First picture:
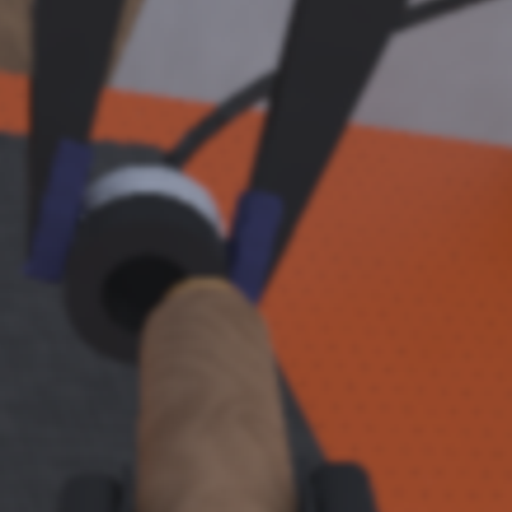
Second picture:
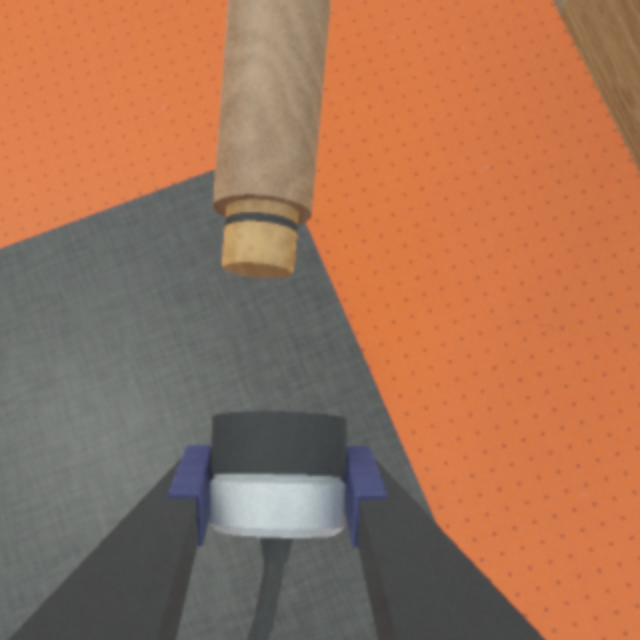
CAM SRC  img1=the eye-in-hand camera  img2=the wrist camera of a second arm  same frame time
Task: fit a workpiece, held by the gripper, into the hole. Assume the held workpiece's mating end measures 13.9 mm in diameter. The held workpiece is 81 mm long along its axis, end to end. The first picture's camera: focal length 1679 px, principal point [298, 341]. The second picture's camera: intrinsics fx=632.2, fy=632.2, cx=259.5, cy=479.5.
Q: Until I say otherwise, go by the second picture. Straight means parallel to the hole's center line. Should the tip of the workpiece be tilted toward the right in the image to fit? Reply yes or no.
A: yes
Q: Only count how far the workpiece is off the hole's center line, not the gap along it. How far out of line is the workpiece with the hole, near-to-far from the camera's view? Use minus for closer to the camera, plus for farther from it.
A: -12.2 mm
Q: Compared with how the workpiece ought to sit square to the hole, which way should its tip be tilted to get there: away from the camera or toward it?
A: Toward it
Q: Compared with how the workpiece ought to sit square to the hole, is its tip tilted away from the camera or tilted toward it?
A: Away from the camera
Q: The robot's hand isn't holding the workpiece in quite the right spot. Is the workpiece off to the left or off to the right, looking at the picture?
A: It's off to the left.
